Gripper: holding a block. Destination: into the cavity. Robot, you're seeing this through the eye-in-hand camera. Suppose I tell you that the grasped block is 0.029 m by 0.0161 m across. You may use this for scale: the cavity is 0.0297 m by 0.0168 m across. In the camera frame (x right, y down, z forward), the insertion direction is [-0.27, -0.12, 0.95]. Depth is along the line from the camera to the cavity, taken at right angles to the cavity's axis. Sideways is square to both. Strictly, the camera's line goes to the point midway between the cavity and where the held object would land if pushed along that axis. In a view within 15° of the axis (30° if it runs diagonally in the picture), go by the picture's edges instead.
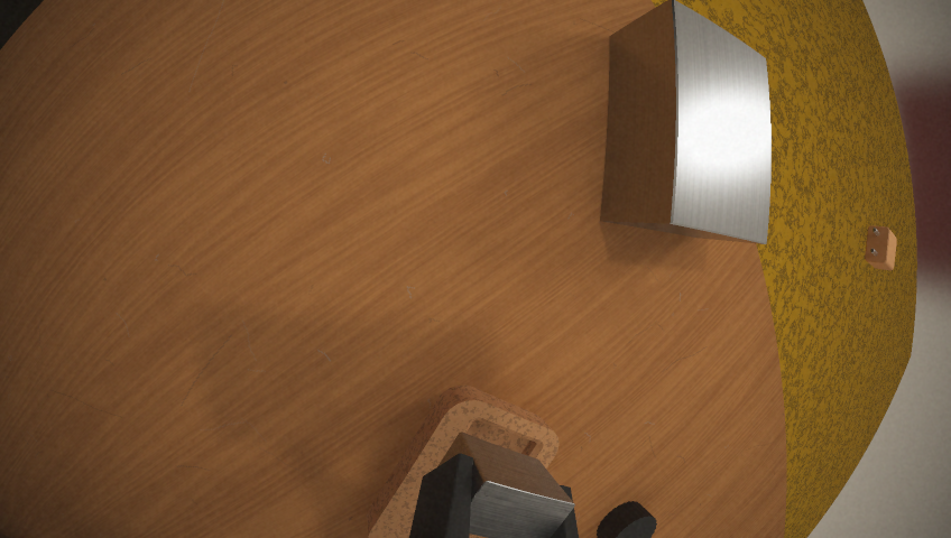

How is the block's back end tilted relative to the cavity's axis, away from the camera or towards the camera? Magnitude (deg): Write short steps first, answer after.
Leading end at (488, 468)
20 mm back along its center line: (512, 510)
If it were straight, that would be at (512, 510)
The difference has a component of 0.2 px towards the camera
At about 2.59 px/mm, that's 0.2 / 2.59 = 0.1 mm
Its back end leans asin(0.1 / 20) = 0° that way
Answer: 0°

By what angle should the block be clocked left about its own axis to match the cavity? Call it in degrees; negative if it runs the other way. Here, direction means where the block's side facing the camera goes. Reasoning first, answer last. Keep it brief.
Across its leading end, its midline runs from (474, 488) to (502, 446)
Matched to the cavity, that would run from (474, 488) to (502, 446)
So it's rolled about 0°
Answer: 0

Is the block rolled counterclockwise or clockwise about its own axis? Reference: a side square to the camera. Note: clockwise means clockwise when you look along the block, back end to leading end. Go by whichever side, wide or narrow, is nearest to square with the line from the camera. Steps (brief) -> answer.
Across its leading end, its midline runs from (474, 488) to (502, 446)
Square to the camera, that would run from (463, 480) to (512, 455)
So it's rolled about 35° counterclockwise
Answer: Counterclockwise

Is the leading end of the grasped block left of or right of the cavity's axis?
Left

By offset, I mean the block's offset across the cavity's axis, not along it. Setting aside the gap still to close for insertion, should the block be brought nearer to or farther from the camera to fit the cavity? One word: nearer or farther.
farther

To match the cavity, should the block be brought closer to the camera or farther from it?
Farther

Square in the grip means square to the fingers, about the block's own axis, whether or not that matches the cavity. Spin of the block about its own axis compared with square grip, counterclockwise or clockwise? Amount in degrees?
0°
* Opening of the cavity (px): (497, 452)
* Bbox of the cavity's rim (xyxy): [452, 421, 539, 478]
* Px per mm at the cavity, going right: 2.7
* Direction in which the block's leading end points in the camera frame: [-0.28, -0.12, 0.95]
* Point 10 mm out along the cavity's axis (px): (507, 466)
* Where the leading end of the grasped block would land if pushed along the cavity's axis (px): (464, 425)
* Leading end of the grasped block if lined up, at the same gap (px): (525, 495)
